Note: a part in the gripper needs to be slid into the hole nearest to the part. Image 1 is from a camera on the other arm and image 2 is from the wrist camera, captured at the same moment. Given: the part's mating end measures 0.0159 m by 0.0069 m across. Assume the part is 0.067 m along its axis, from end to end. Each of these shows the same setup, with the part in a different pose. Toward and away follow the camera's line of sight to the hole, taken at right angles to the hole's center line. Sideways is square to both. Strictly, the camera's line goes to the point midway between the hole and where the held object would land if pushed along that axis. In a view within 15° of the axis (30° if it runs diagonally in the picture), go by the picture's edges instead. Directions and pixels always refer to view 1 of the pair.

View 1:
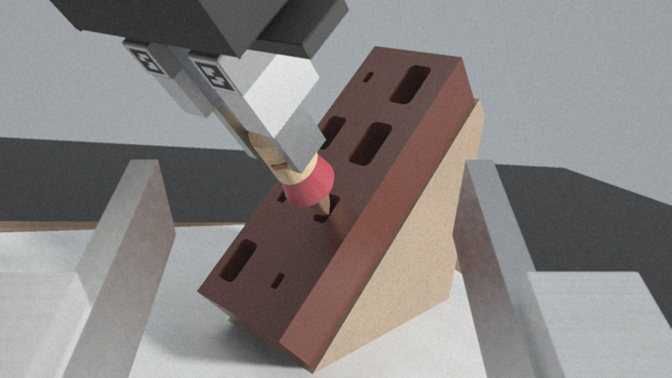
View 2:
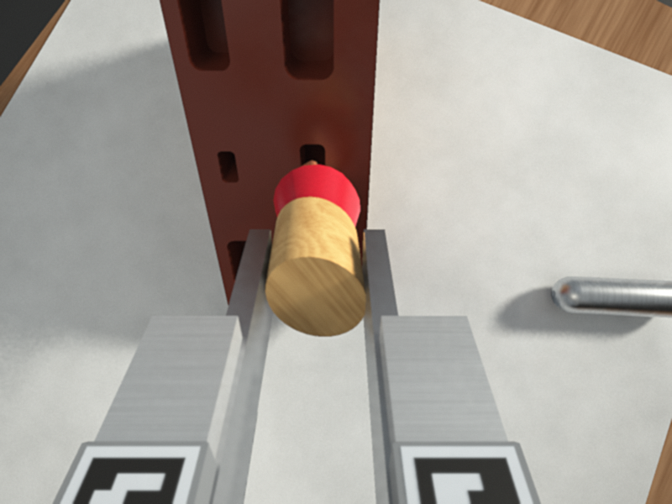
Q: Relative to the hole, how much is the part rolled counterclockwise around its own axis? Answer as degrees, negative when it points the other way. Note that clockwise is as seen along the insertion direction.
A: 31
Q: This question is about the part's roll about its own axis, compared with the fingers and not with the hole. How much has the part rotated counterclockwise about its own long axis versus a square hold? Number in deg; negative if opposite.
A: 31
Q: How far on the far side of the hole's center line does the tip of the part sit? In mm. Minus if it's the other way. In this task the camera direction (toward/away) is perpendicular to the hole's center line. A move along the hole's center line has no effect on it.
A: -1.8
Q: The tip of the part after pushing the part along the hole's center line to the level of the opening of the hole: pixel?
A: (327, 210)

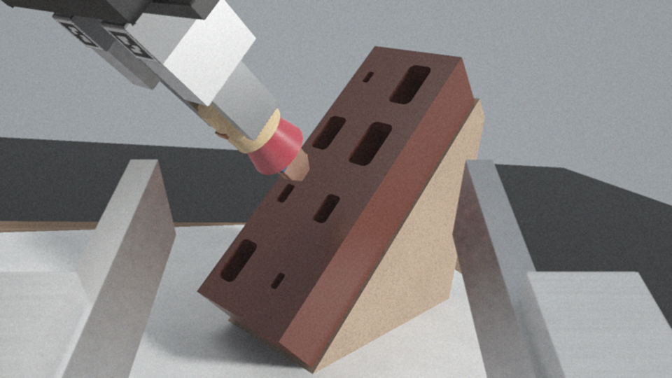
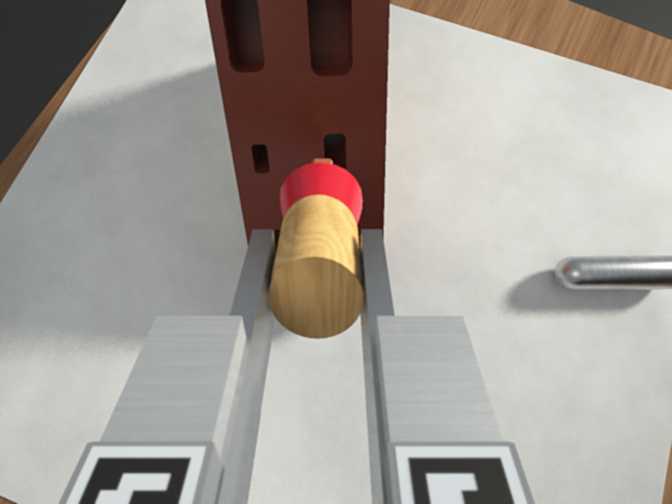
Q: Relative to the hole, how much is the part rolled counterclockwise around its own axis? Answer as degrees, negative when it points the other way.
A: -2
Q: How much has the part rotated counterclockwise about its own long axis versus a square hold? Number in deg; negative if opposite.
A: 0
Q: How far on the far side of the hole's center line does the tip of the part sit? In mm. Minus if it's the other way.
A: 6.4
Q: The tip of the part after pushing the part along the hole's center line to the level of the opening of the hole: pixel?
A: (322, 200)
